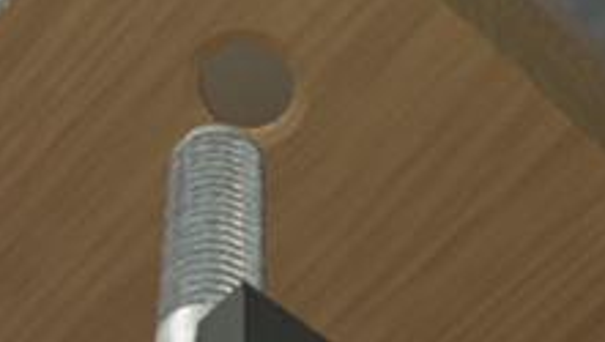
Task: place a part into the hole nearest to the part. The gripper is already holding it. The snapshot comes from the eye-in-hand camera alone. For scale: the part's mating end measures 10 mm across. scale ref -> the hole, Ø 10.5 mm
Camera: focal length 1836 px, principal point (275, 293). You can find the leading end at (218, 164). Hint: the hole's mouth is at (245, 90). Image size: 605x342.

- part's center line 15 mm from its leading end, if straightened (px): (195, 227)
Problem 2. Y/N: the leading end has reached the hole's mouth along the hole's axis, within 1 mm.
no
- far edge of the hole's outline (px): (230, 131)
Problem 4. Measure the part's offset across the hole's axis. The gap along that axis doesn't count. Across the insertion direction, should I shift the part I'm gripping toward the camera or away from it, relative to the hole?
I should shift it toward the camera.
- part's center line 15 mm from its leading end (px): (214, 246)
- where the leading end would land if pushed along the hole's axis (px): (234, 119)
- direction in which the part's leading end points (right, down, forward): [0.00, -0.58, 0.81]
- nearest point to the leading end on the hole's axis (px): (229, 134)
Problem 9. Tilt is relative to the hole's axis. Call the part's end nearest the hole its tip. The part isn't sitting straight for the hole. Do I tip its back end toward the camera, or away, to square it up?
Toward
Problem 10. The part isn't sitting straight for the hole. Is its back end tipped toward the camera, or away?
Away
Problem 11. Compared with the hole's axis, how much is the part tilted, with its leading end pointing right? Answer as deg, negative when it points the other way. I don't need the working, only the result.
-9
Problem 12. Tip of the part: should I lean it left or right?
Right.
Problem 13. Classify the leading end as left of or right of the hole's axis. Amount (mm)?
0 mm
